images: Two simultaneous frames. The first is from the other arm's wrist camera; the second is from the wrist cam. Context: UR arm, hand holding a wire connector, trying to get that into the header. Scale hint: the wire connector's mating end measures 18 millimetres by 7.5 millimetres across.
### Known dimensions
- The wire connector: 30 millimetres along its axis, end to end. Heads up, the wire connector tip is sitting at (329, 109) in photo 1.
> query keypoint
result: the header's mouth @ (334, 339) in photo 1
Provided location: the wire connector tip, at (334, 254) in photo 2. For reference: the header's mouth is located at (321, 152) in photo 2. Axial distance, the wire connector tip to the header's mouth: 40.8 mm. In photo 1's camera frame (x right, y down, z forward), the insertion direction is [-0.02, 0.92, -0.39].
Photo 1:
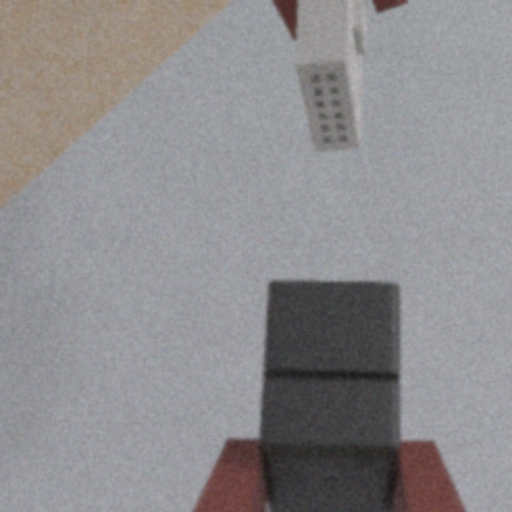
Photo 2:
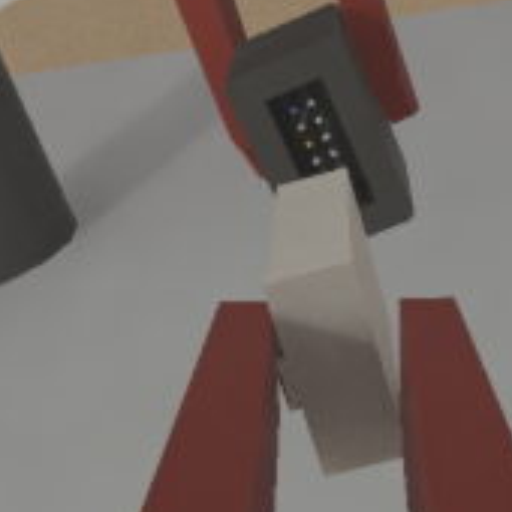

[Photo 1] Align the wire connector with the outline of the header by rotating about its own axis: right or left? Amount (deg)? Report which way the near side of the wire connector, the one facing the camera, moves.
Right, 8°
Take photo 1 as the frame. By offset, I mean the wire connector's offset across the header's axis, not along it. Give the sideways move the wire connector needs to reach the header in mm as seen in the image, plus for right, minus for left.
+1.7 mm
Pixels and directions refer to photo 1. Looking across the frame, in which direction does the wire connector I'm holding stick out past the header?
To the left.
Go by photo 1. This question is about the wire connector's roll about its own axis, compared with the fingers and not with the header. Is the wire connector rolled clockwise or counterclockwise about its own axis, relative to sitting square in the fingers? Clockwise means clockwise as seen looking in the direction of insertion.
Counterclockwise
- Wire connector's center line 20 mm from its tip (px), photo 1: (332, 14)
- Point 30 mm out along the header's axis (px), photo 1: (338, 166)
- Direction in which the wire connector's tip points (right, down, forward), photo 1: [-0.02, 0.92, -0.39]
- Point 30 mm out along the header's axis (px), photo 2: (321, 227)
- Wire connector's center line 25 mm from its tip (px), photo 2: (337, 351)
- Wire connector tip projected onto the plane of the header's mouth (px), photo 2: (332, 146)
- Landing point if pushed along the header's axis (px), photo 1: (322, 338)
